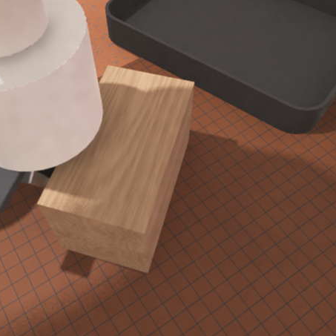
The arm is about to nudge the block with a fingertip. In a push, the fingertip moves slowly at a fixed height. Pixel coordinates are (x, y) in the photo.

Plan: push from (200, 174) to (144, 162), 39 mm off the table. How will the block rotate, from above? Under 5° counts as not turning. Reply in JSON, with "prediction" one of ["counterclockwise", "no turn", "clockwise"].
{"prediction": "no turn"}
